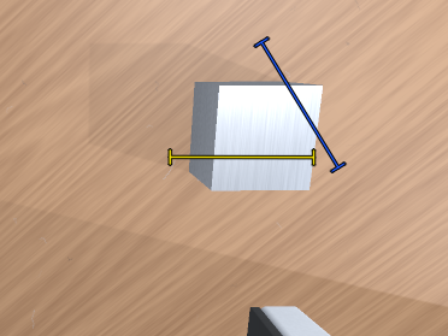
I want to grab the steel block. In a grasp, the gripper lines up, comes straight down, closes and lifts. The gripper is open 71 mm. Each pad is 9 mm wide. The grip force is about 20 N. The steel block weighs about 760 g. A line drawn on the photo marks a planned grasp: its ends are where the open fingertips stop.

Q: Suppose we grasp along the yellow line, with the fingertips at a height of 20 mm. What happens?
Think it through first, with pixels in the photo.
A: Open fingertips: [170, 157] and [313, 157]
Way in: clear.
The fingers overlap it by 28 mm from their tips.
Width at the pads: 44 mm
Once gripped, the pads press on it head-on.
Weight: about 760 g
Center of mass: [248, 132], 12 mm horizontally from the middle of where it's gripped
The pads can hold that.
Answer: It's held firmly, and lifts cleanly.
